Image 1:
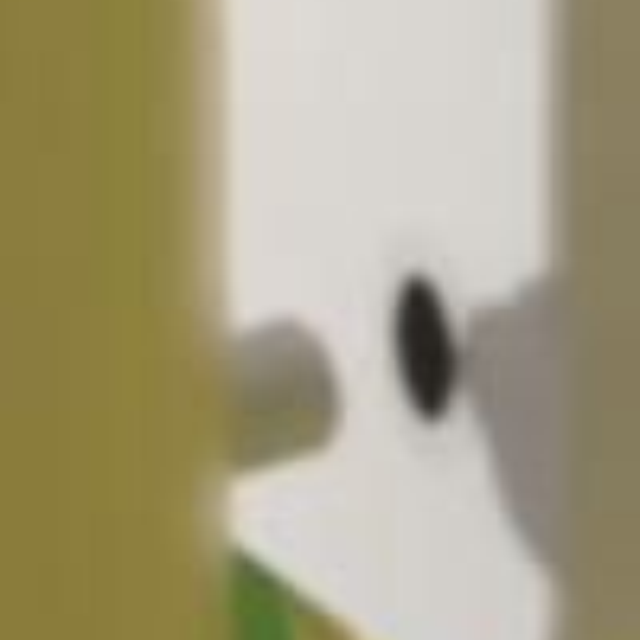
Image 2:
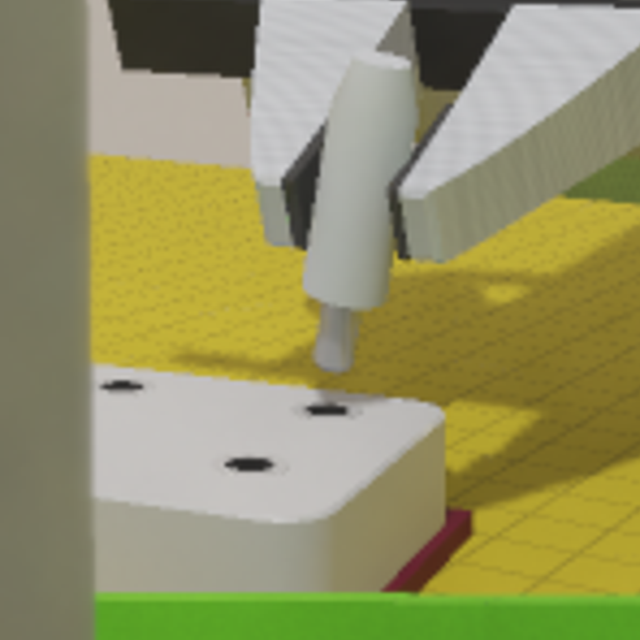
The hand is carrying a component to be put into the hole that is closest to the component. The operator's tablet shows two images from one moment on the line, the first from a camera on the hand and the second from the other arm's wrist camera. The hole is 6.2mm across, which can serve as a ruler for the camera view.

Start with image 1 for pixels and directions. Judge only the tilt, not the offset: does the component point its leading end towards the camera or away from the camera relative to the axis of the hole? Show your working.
If it were straight, the component would be seen about 68° from end-on
It's seen about 77° from end-on
Its rear end leans 77 - 68 = 9° away from the camera, so its leading end points towards the camera
=> towards

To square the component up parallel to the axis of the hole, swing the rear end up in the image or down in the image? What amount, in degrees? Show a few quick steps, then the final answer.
Leading end at (325,377)
10 mm back along its center line: (80,453)
If it were straight, that would be at (80,411)
The difference has a component of 41.6 px down in the image
At about 26.59 px/mm, that's 41.6 / 26.59 = 1.6 mm
Its rear end leans asin(1.6 / 10) = 9° that way, so its leading end points up in the image
=> 9 degrees up

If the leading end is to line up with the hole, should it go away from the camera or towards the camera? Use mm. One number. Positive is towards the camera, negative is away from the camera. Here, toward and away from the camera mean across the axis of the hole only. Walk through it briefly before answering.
Image 1: leading end at (325,377), hole at (424,348)
Image 2: leading end at (332,367), hole at (326,410)
Let g be the gap along the axis, d the offset away from image 1's camera, and s the offset downward in image 1
s ≈ 0.6 mm
In image 1 it looks 3.9 mm out along the axis: 0.91 g + 0.41 d = 3.9
In image 2 it looks 5.8 mm out along the axis: 0.97 g - 0.25 d - 0.01 s = 5.8
Solving: g = 5.4 mm, d = -2.4 mm
=> -2.4
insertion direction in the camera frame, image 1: [0.92, -0.14, 0.37]
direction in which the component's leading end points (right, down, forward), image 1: [0.93, -0.30, 0.21]
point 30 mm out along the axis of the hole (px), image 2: (327,189)
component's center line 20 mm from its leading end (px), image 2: (354,228)
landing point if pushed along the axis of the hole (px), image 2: (331,406)
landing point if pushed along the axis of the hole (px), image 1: (451,359)
